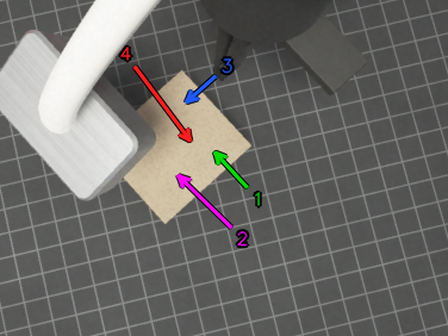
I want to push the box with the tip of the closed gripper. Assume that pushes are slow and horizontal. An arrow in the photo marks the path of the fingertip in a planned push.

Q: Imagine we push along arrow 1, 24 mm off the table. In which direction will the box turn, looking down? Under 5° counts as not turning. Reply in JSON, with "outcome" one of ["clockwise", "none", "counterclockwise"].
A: {"outcome": "counterclockwise"}
